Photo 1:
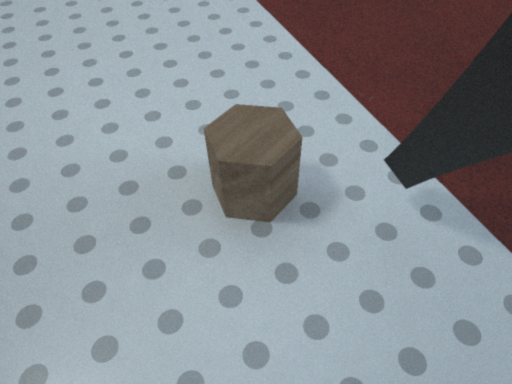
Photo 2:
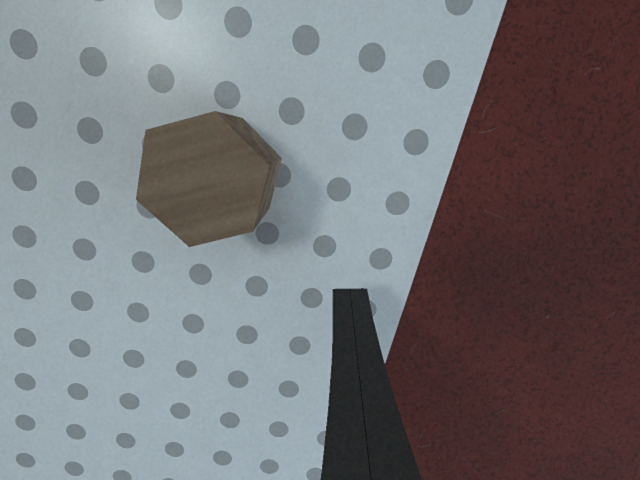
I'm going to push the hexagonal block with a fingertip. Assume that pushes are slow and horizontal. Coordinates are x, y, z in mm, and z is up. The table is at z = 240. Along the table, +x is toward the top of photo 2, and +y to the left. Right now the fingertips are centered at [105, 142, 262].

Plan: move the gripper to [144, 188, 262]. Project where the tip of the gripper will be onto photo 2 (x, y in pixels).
[220, 196]

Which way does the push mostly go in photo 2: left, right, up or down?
left

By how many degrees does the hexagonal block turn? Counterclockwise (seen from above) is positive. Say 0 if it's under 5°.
-14

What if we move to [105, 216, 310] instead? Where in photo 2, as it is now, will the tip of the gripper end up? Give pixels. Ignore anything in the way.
[63, 385]
